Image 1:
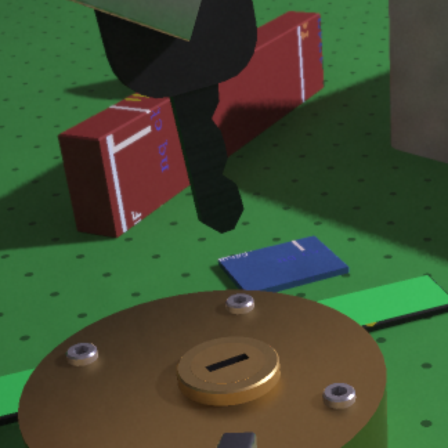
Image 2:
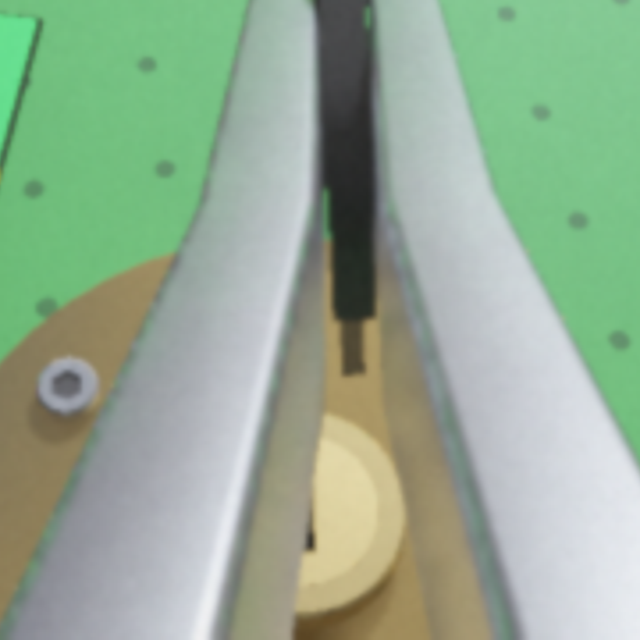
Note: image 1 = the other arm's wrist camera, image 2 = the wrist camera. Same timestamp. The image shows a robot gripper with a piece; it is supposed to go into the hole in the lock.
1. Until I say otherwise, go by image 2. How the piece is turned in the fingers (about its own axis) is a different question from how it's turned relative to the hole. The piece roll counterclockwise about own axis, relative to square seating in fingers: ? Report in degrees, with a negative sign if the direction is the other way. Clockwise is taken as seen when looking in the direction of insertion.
+1
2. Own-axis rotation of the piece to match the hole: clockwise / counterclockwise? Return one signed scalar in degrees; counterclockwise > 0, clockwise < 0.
+1
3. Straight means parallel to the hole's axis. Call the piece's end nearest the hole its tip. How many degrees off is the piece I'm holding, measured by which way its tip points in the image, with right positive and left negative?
3°
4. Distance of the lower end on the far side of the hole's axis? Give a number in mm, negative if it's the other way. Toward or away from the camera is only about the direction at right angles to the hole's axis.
+2
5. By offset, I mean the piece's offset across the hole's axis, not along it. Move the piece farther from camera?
No
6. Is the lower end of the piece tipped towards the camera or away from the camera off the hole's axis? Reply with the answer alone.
Away
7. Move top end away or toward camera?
away
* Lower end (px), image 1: x=225, y=229
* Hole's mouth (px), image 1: x=227, y=362
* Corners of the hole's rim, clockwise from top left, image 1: x=205, y=367, x=245, y=353, x=250, y=358, x=209, y=372
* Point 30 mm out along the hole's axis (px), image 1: x=209, y=221
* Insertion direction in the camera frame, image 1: [0.03, 0.85, 0.53]
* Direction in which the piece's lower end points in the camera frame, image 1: [0.13, 0.85, 0.51]
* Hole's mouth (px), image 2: x=302, y=508
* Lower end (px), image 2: x=351, y=342
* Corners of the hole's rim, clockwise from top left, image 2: x=289, y=464, x=312, y=464, x=316, y=553, x=292, y=554
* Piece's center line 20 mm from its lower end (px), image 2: x=348, y=232
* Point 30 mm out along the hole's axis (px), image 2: x=315, y=354
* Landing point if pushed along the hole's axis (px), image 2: x=335, y=492
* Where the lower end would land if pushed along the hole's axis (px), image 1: x=241, y=367
